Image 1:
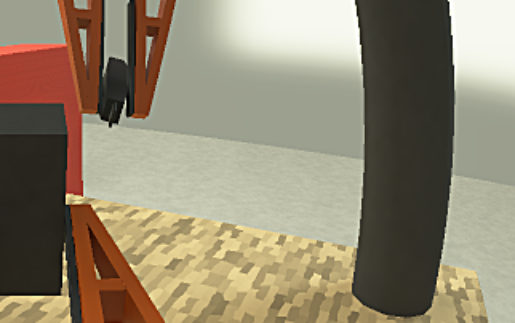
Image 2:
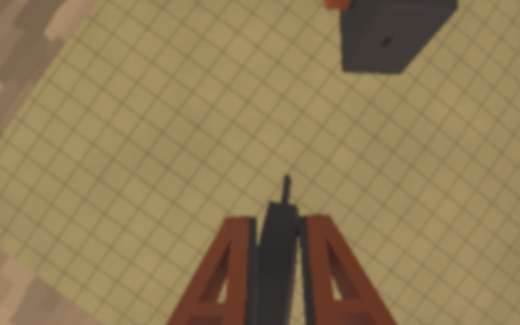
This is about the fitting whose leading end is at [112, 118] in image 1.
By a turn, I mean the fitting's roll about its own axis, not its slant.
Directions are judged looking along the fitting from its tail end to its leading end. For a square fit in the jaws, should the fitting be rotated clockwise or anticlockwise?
Clockwise
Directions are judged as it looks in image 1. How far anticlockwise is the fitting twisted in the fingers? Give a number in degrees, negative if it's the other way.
-7
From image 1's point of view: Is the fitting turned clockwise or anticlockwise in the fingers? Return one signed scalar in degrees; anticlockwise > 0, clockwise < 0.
-7
